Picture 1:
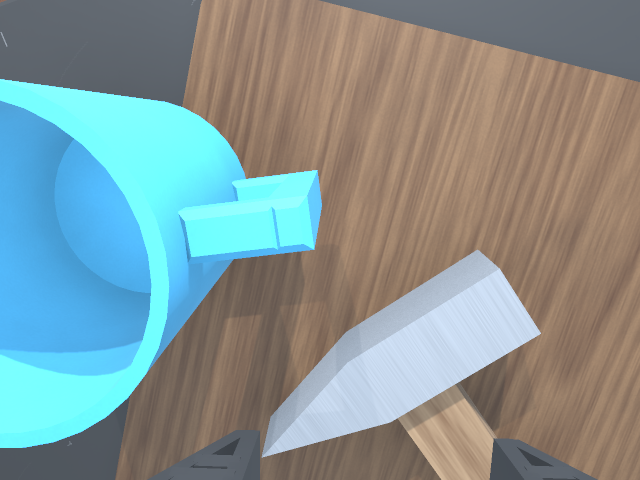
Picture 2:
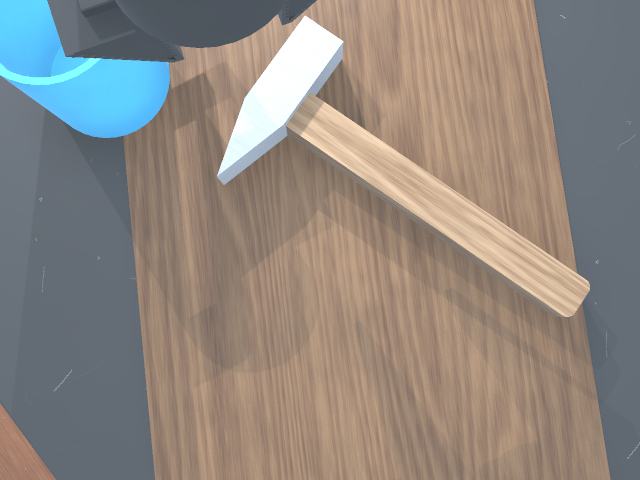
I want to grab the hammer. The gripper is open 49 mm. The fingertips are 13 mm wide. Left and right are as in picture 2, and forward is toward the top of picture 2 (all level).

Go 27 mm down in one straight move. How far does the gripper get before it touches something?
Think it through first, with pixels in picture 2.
Path of the gripper's tip: (229, 29) to (236, 51)
Height above the table: 96 mm to 69 mm
Nothing is in the way.
Answer: All the way
